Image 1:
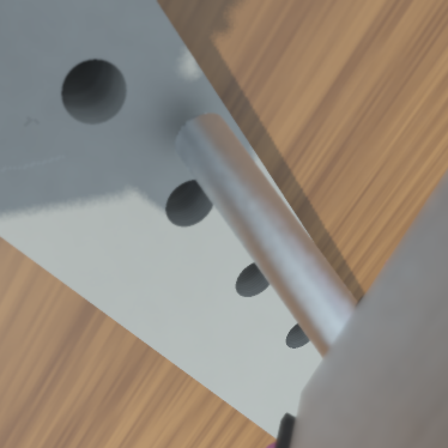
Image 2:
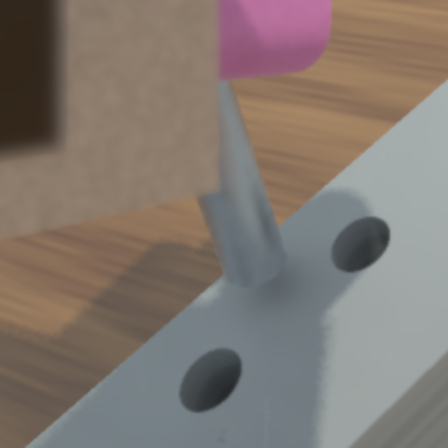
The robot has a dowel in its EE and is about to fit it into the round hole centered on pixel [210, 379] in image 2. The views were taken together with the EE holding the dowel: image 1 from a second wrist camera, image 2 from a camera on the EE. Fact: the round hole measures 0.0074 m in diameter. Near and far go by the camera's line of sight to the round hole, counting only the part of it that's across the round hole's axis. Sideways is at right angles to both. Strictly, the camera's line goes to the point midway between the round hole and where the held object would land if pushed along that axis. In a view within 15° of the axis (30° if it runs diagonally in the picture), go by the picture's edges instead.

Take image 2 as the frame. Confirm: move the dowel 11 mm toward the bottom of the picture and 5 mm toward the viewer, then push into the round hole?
No. Swing the dowel's back end 15 degrees toward the bottom of the picture and 6 degrees away from the viewer, pivoting on its tip. Then make that move, and slide it straight in.
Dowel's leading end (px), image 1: [196, 131]
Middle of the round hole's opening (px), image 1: [94, 92]
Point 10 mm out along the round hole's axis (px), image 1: [135, 141]
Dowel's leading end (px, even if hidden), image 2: [256, 266]
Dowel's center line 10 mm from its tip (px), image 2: [235, 205]
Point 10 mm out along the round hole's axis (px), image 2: [160, 333]
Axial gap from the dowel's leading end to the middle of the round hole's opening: 2 mm
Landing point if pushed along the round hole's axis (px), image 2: [265, 276]
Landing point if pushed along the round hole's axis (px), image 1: [188, 122]
